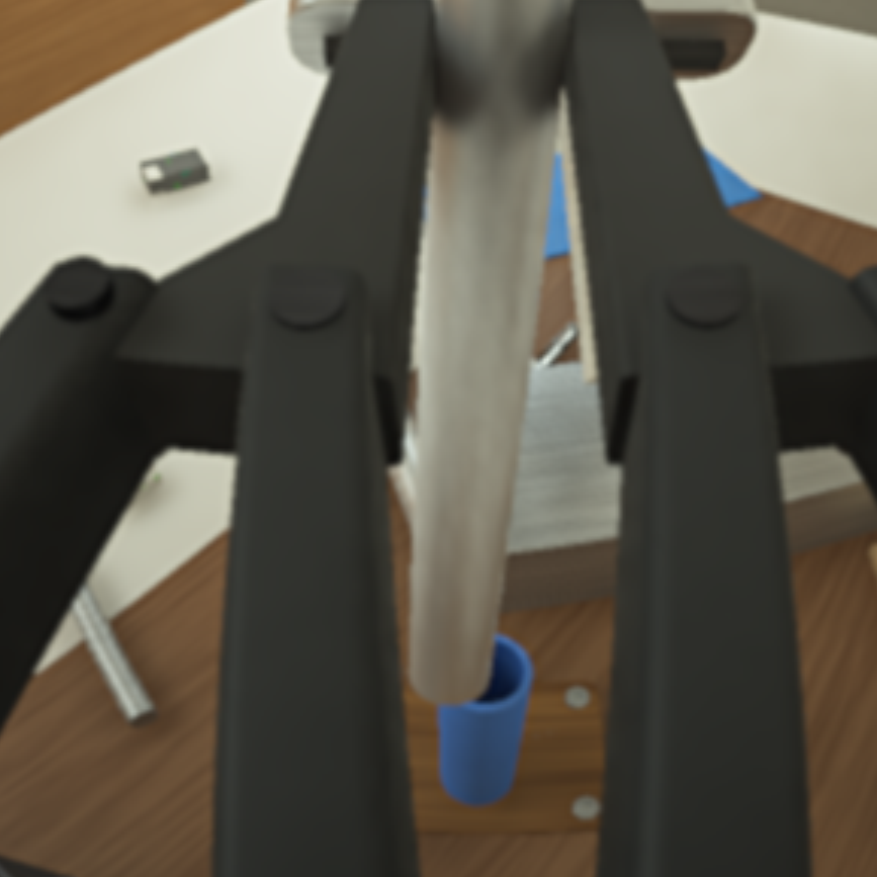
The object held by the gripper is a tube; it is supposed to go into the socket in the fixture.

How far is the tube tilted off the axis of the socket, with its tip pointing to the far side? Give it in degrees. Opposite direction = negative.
-8
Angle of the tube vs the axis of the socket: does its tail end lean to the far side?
yes
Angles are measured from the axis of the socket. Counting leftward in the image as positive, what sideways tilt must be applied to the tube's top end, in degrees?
2°
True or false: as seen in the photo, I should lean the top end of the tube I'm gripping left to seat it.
True
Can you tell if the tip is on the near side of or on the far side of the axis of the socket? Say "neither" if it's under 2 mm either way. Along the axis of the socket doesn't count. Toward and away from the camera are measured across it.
near side
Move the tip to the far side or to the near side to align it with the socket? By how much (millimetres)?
far side, 6.9 mm
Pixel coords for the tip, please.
(449, 674)
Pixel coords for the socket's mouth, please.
(485, 670)
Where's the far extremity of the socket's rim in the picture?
(486, 638)
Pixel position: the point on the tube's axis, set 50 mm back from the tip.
(466, 469)
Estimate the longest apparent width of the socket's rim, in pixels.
79 px
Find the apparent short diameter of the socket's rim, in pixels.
65 px
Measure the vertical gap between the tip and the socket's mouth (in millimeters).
12.8 mm
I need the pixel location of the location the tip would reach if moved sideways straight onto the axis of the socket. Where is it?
(487, 640)
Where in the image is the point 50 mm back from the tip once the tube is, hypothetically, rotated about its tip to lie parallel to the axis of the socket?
(449, 508)
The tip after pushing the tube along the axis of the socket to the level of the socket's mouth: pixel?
(449, 702)
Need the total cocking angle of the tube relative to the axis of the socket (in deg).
8 degrees
